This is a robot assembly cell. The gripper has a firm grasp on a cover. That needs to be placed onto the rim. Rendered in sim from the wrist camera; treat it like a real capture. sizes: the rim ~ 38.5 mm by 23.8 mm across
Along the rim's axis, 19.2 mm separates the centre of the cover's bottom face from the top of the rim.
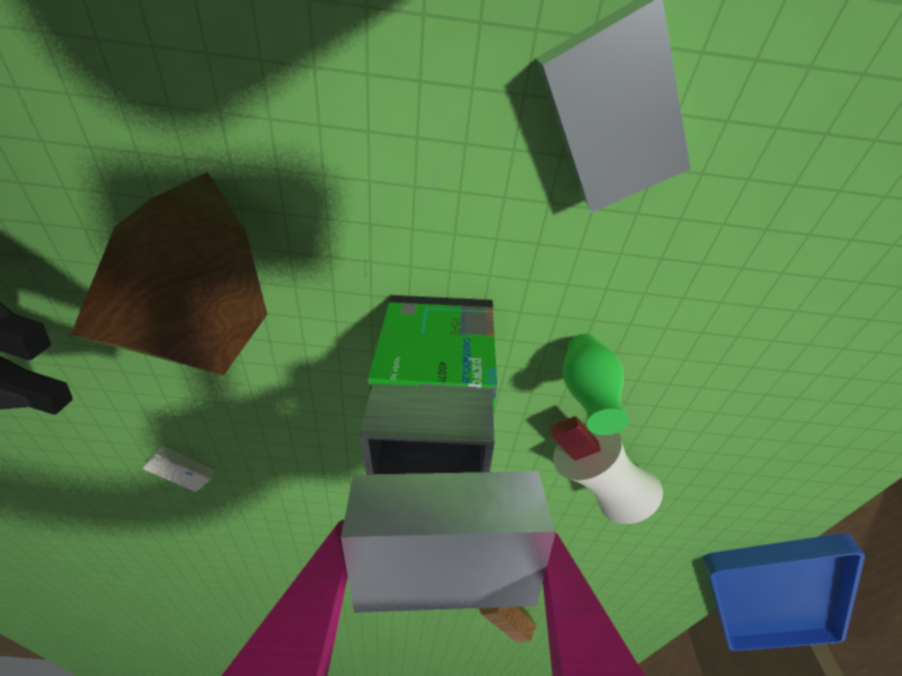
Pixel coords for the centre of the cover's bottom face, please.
x=445, y=511
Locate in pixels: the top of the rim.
x=427, y=463
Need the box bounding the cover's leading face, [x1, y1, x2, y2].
[353, 470, 537, 548]
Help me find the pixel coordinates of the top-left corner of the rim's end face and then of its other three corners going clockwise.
x=359, y=435, x=494, y=442, x=487, y=488, x=367, y=481
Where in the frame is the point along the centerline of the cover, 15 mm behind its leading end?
x=447, y=569
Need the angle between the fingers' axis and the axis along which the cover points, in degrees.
10°
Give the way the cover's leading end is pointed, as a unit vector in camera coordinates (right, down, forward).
[-0.05, -0.52, 0.85]
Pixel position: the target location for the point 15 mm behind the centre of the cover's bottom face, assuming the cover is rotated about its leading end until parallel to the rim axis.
x=441, y=574
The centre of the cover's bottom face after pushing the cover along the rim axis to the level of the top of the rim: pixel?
x=448, y=449
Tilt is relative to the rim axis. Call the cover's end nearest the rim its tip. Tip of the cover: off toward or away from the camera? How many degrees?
Away, 9°
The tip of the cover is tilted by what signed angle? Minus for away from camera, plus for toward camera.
-9°
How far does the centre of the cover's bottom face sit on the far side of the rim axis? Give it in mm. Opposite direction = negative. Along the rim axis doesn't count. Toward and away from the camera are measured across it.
-7.8
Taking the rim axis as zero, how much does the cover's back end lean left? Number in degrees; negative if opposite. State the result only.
-5
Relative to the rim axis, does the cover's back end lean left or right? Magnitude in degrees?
right, 5°
